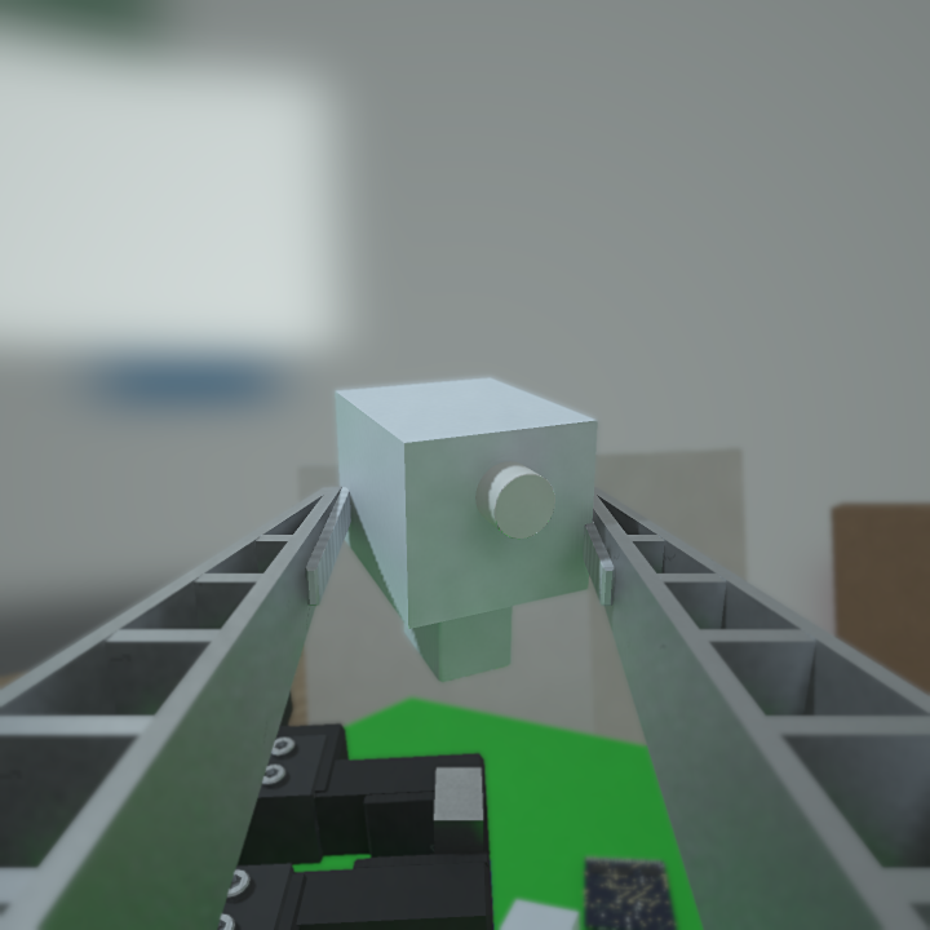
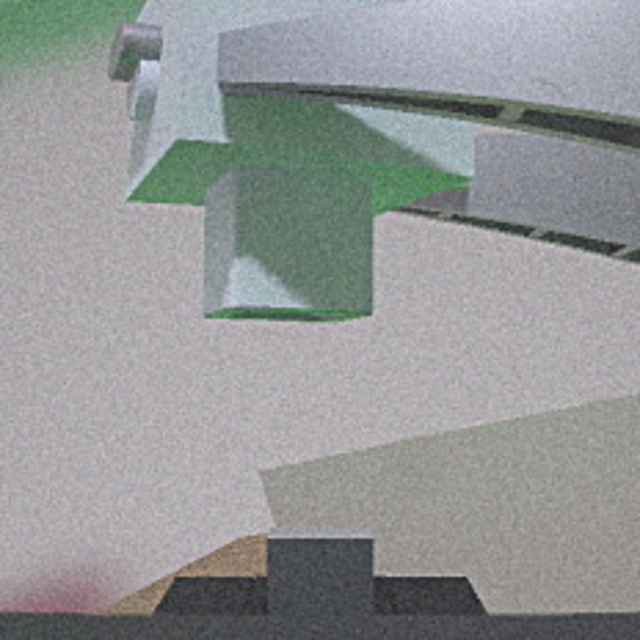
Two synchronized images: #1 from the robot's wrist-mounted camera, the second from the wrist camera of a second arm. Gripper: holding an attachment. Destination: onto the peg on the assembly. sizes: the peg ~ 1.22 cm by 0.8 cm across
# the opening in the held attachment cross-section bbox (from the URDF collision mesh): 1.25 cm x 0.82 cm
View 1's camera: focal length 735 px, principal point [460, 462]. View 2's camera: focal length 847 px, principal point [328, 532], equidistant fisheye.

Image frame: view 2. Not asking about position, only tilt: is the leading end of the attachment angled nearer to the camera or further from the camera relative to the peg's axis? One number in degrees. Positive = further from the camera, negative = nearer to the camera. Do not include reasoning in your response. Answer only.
0
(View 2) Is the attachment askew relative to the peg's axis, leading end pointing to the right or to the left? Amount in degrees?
1° left
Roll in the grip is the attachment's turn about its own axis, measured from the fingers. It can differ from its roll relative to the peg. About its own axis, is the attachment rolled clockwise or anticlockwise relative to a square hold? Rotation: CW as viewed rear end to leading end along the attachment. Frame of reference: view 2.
Anticlockwise
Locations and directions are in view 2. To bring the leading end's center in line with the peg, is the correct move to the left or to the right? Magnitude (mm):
4.0 mm right
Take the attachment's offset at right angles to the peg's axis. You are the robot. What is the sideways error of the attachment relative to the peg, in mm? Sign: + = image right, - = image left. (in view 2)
-4.0 mm
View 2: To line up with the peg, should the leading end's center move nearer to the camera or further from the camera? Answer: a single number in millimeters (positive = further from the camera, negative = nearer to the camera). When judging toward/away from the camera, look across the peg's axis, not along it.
0.3
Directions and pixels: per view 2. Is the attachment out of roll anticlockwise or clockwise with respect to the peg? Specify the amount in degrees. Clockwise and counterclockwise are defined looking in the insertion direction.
24° anticlockwise
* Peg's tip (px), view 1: [458, 792]
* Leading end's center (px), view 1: [455, 648]
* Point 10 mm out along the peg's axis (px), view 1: [458, 742]
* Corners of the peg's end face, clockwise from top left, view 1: [436, 768], [481, 768], [483, 820], [434, 820]
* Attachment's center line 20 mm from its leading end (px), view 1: [455, 536]
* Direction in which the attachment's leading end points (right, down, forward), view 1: [0.00, 0.95, 0.30]
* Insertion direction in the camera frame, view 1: [0.00, 0.96, 0.29]
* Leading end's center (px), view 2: [286, 316]
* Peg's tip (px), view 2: [320, 532]
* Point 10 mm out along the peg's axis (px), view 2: [320, 448]
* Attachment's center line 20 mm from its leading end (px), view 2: [288, 151]
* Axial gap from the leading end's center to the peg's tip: 25.4 mm
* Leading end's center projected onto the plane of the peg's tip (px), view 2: [286, 533]
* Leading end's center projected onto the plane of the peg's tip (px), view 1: [456, 776]
